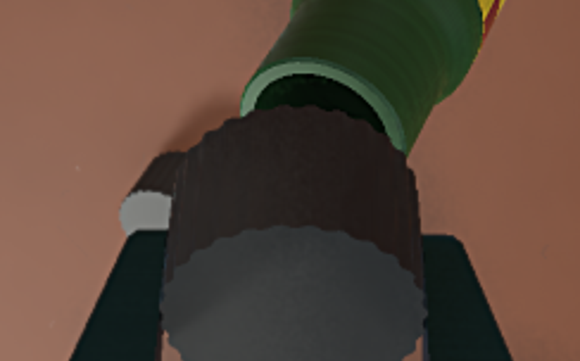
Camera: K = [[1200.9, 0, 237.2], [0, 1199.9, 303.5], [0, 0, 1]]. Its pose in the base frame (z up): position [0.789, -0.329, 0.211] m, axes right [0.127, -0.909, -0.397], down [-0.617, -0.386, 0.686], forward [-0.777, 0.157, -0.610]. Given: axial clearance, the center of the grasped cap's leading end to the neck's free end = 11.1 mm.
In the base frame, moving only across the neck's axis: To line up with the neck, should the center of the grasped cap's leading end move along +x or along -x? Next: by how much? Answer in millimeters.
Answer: 0 mm

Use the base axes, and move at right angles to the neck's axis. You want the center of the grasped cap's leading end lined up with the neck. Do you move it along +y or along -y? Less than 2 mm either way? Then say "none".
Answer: none

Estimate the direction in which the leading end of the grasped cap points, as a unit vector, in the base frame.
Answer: [-0.04, 0.35, -0.94]

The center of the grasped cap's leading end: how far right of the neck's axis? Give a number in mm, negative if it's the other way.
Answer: 1

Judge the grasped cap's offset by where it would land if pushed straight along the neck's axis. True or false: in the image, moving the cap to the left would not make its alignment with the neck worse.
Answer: True

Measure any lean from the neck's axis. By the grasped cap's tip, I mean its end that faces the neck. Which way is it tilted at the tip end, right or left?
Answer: left

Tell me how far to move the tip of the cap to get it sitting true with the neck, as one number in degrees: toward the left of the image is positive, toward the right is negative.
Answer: -20°

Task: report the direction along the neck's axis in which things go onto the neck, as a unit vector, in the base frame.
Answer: [0.00, 0.00, -1.00]
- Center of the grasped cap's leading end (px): [294, 200]
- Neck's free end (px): [319, 134]
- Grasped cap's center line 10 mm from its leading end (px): [293, 268]
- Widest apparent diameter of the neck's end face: 170 px
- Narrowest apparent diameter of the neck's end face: 124 px
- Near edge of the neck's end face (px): [352, 77]
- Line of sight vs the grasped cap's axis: 44°
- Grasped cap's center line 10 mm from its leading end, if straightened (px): [258, 262]
